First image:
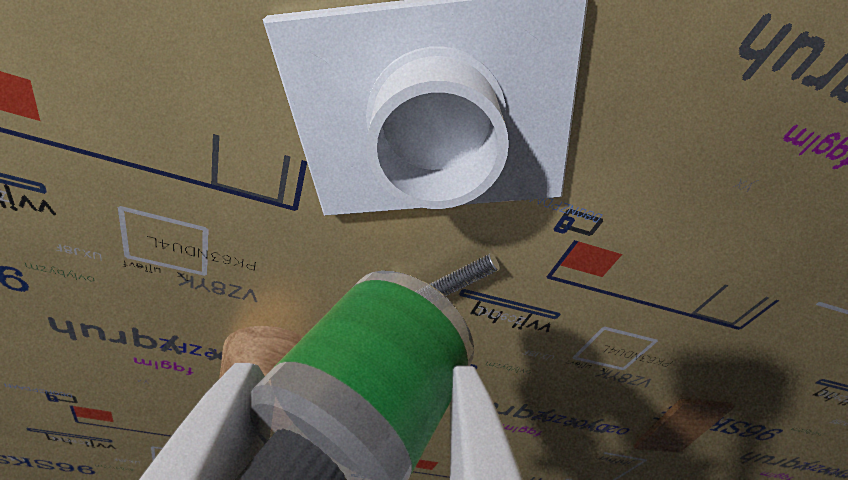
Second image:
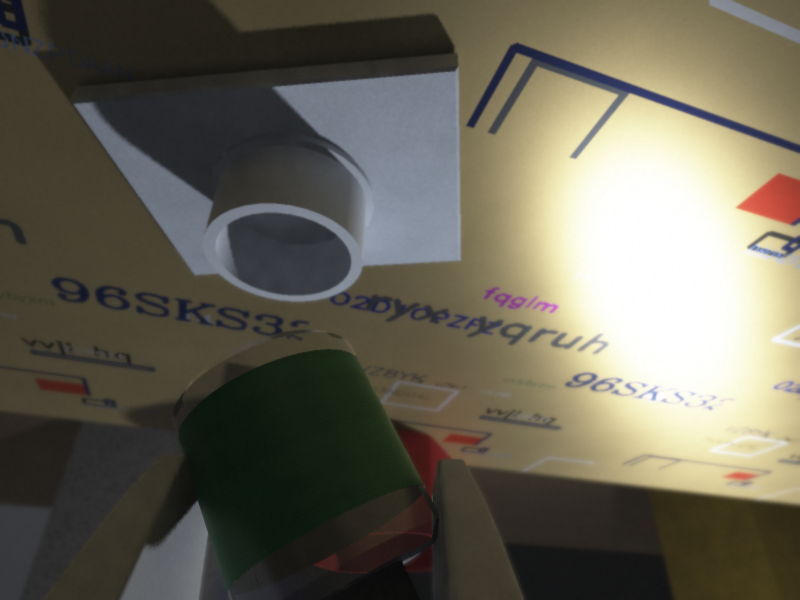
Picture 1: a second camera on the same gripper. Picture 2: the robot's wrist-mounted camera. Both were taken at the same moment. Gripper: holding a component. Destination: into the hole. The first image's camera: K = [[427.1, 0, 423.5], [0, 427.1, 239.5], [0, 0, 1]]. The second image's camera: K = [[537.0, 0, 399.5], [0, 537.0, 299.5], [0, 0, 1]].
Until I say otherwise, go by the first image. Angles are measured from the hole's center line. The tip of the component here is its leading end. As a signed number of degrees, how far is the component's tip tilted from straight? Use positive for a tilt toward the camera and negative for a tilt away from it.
-4°

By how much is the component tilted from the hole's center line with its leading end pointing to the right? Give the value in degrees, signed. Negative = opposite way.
28

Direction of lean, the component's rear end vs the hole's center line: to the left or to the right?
left

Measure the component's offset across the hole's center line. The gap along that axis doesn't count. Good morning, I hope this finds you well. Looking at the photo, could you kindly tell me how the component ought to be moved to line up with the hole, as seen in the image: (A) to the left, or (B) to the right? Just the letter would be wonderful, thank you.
B

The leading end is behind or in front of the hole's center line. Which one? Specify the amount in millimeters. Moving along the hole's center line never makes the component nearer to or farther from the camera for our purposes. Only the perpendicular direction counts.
20.3 mm behind
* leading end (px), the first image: (414, 321)
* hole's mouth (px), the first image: (437, 151)
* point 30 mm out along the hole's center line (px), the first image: (440, 219)
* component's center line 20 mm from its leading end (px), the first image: (364, 389)
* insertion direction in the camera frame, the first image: [0.00, -0.65, 0.76]
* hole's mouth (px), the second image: (284, 258)
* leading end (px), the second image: (264, 377)
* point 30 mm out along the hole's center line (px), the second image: (266, 369)
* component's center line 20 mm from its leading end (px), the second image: (310, 486)
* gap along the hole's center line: 41.5 mm
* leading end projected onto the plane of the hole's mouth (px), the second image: (293, 199)
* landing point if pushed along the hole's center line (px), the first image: (417, 212)
